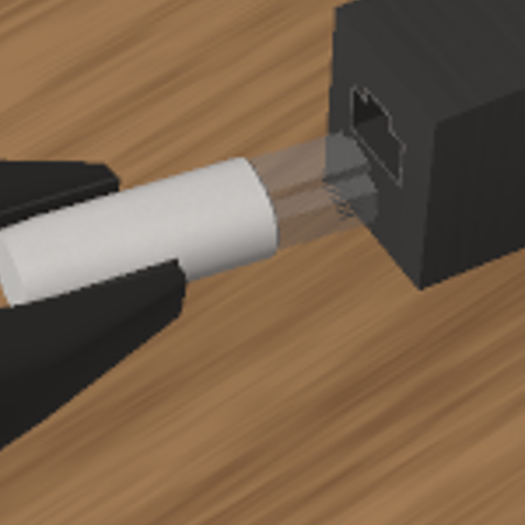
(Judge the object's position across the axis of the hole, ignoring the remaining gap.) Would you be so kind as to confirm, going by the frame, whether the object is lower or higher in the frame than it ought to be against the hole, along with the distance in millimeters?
Lower, 4 mm
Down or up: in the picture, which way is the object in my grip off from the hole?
down
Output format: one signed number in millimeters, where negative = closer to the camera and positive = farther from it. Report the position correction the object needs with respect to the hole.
-5
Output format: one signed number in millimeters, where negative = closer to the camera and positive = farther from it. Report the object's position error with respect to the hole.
5
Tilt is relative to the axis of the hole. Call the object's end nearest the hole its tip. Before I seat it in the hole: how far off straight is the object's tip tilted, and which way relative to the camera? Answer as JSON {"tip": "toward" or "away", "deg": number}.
{"tip": "toward", "deg": 4.3}
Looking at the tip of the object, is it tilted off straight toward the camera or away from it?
Toward
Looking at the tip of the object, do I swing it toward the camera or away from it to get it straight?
Away
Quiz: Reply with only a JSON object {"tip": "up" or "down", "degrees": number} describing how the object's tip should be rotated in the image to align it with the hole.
{"tip": "up", "degrees": 4.8}
